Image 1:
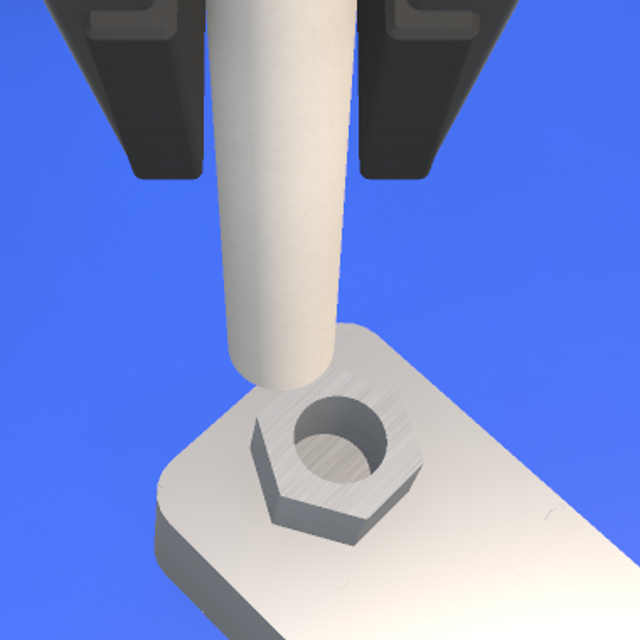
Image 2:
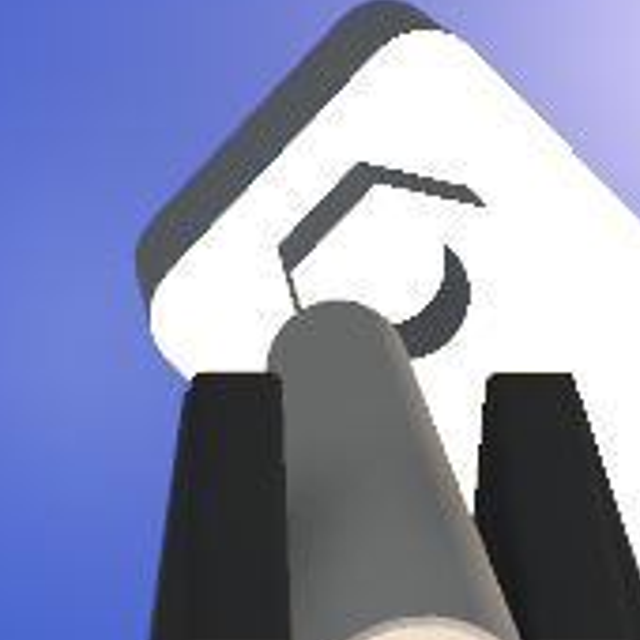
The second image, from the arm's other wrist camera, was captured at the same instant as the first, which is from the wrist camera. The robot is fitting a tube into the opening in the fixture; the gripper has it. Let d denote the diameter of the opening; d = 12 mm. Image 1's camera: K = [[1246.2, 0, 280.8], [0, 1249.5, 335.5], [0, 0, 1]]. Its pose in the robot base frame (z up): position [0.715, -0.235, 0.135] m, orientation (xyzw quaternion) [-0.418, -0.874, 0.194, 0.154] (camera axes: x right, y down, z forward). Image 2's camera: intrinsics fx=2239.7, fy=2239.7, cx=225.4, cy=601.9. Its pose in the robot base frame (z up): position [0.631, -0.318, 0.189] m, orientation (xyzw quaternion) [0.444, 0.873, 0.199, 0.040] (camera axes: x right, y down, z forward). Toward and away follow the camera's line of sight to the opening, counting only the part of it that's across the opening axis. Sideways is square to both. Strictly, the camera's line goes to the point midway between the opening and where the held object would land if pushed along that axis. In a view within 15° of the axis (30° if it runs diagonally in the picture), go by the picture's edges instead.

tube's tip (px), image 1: [281, 344]
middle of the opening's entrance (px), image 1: [340, 439]
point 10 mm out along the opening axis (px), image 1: [352, 405]
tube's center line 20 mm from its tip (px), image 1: [281, 231]
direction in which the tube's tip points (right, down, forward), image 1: [0.00, 0.55, 0.84]
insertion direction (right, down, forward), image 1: [-0.11, 0.47, 0.88]
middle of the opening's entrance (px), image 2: [406, 297]
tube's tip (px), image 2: [336, 370]
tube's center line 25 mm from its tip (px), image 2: [353, 442]
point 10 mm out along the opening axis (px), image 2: [427, 327]
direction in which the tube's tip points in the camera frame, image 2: [0.00, -0.30, 0.95]
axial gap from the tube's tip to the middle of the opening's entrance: 23.7 mm
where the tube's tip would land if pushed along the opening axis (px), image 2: [297, 295]
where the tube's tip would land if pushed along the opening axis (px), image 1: [261, 431]

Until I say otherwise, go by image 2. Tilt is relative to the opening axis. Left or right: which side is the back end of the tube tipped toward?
Left

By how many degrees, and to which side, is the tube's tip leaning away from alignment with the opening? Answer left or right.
3 degrees, right

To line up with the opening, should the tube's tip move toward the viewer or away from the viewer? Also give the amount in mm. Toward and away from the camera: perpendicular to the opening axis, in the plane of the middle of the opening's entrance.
away, 5.8 mm

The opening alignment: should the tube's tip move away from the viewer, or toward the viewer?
away

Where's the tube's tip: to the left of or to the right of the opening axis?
left

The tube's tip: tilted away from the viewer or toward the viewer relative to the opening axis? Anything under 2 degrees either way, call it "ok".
away

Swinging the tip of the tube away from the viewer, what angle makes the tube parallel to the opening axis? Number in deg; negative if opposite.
-8

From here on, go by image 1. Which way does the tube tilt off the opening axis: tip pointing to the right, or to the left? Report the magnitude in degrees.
right, 7 degrees

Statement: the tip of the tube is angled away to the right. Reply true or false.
true
